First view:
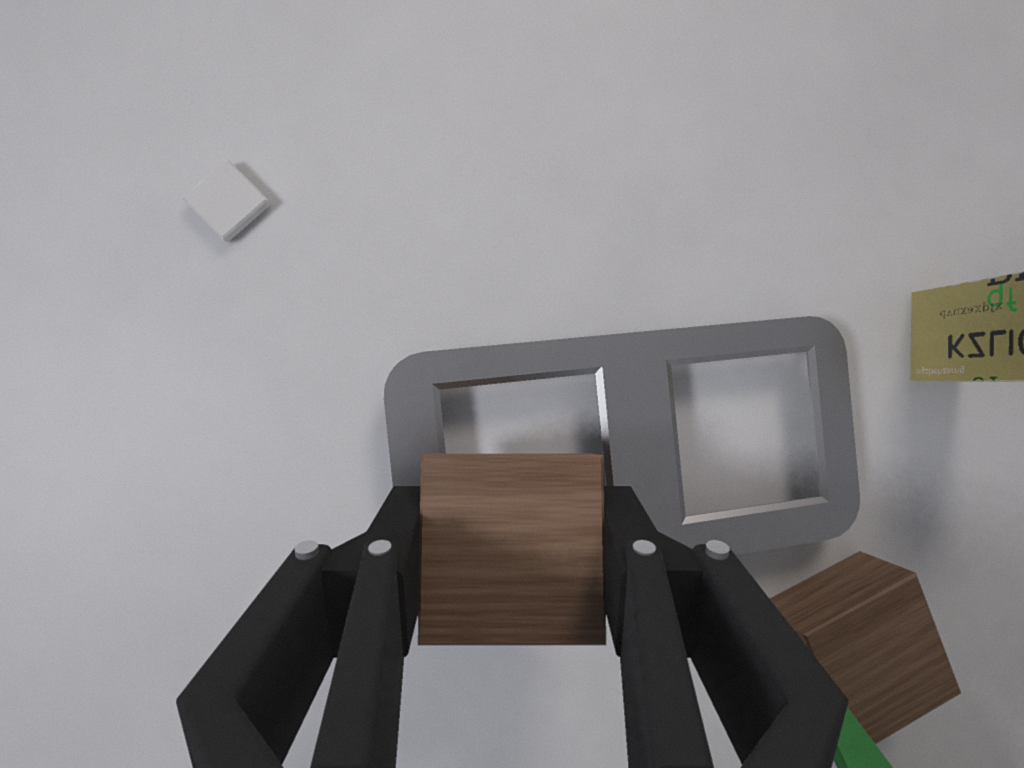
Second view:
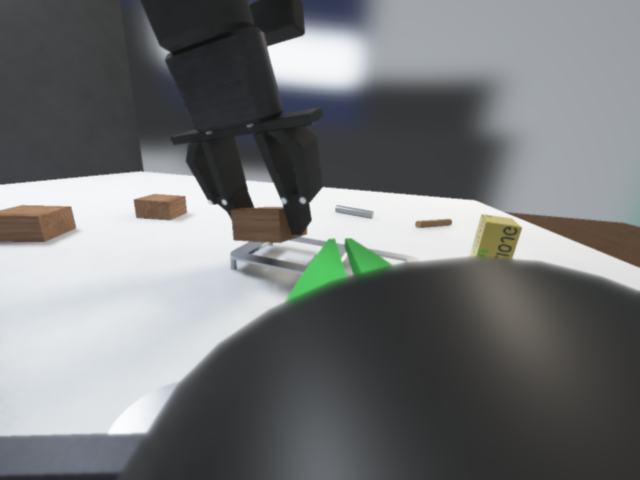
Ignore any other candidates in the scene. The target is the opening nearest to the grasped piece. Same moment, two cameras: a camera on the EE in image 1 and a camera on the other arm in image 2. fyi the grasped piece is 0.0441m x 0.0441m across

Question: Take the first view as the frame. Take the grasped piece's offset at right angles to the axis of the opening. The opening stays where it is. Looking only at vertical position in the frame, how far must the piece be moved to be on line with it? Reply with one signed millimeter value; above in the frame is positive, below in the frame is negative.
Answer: +17.9 mm
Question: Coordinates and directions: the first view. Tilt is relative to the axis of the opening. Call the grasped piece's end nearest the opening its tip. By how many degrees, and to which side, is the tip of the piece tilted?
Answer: 9° to the right
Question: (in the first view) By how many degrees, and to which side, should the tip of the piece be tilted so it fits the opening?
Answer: 9° to the left
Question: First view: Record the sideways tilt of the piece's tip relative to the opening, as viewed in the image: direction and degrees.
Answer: Right, 9°
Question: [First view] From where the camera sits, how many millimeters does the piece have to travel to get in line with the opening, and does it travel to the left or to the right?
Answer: 7.1 mm, to the right
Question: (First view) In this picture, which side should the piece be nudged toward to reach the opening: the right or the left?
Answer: It should be nudged toward the right.
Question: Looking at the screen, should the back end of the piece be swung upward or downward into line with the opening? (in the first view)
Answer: downward
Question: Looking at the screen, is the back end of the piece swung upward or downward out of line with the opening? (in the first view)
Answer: upward
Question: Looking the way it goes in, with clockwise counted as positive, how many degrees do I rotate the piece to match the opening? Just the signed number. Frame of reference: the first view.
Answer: -6
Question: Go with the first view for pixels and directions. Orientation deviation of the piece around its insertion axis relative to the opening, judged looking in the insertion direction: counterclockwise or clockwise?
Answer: clockwise
